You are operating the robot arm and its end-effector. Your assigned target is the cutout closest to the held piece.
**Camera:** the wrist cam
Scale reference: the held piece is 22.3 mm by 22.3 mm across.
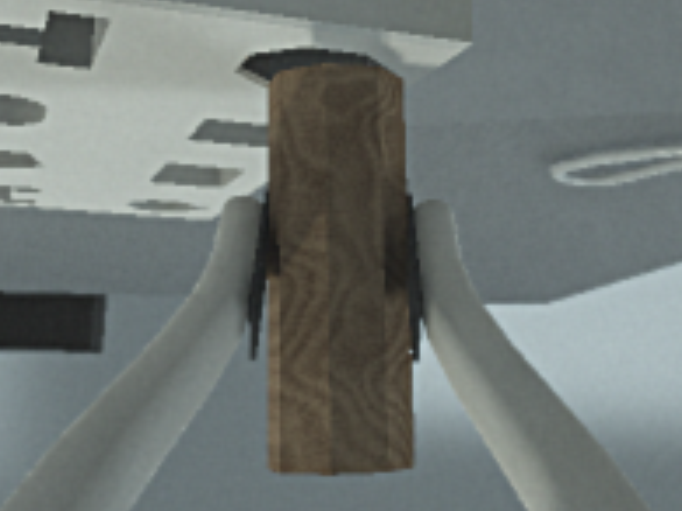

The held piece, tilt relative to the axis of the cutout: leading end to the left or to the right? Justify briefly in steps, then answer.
Leading end at [335, 82]
50 mm back along its center line: [339, 373]
If it were straight, that would be at [327, 373]
The difference has a component of 11.7 px to the right
At about 6.04 px/mm, that's 11.7 / 6.04 = 1.9 mm
Its tail end leans asin(1.9 / 50) = 2° that way, so its leading end points to the left
Answer: left

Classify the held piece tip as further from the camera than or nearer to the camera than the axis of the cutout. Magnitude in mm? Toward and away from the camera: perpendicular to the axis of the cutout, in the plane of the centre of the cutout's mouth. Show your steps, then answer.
Leading end at [335, 82], cutout at [313, 72]
Gap along the axis ≈ 1.3 mm
Pushed straight in, it lands at [335, 75]
Its miss has a component of 2.4 px further from the camera
Scale that way ≈ 1.65 px/mm
Offset = 2.4 / 1.65 = 1.5 mm
Answer: further, 1.5 mm

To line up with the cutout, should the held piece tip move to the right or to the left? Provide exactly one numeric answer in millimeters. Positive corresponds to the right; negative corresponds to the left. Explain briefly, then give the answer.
Leading end at [335, 82], cutout at [313, 72]
Gap along the axis ≈ 1.3 mm
Pushed straight in, it lands at [335, 75]
Its miss has a component of 22.4 px to the right
Scale that way ≈ 5.69 px/mm
Offset = 22.4 / 5.69 = 3.9 mm
Answer: -3.9
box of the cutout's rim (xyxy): [242, 50, 383, 91]
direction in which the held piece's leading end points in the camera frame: [-0.02, -0.97, 0.22]
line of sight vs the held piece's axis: 75°
